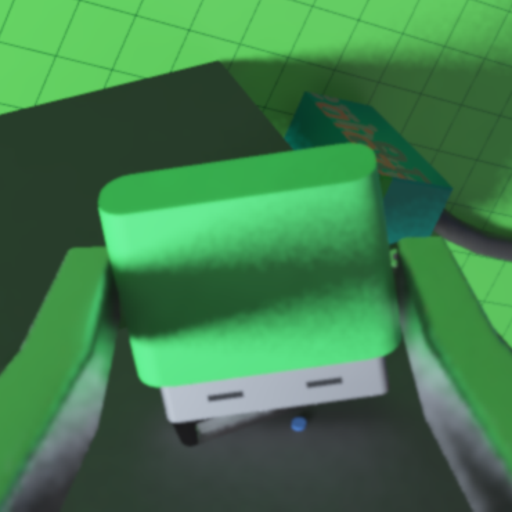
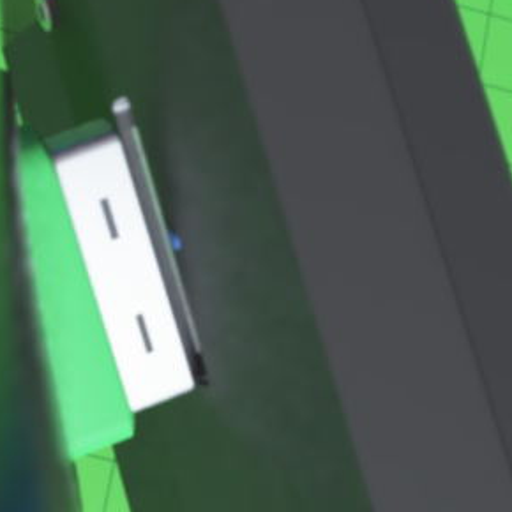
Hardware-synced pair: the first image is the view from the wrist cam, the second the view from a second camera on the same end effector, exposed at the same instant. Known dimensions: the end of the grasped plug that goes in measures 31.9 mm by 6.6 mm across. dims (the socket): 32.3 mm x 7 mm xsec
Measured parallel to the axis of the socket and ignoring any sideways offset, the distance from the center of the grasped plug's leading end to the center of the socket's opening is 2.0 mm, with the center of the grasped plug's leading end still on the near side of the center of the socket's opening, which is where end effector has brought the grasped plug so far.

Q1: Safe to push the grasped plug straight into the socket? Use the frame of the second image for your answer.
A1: No. Swing the grasped plug's rear end 4.4 degrees up in the image and 5.4 degrees towards the camera, pivoting on its leading end. Roll it 21.9 degrees counterclockwise, as seen from its rear end. Move the grasped plug 1.0 mm up in the image and 1.3 mm away from the camera. Then push it straight in.
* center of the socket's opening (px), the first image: (280, 395)
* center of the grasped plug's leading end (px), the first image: (278, 393)
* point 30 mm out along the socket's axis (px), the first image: (272, 227)
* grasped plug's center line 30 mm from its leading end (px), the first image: (244, 218)
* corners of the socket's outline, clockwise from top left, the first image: (168, 415), (368, 346), (390, 376), (184, 449)
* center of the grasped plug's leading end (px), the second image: (149, 253)
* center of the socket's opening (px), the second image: (159, 240)
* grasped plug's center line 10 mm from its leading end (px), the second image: (64, 286)
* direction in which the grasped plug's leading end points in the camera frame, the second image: [0.93, -0.32, 0.15]
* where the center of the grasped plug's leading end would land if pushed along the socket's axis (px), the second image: (165, 248)
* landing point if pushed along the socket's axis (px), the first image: (278, 403)
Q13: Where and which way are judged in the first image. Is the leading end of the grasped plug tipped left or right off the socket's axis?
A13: right
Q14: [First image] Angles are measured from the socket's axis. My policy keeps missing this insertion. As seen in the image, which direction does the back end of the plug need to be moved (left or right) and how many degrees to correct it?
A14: Right, 6.2 degrees
